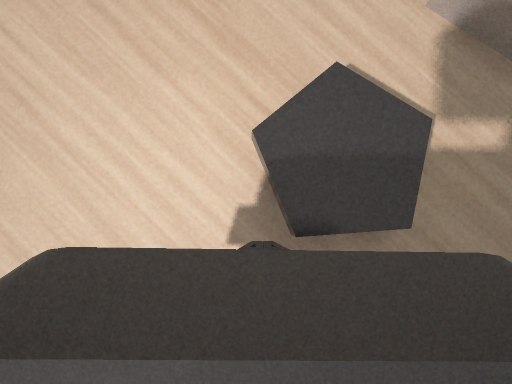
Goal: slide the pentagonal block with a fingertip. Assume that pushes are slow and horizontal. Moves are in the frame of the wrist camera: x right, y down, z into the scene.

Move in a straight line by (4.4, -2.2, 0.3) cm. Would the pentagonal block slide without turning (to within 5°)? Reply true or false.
false
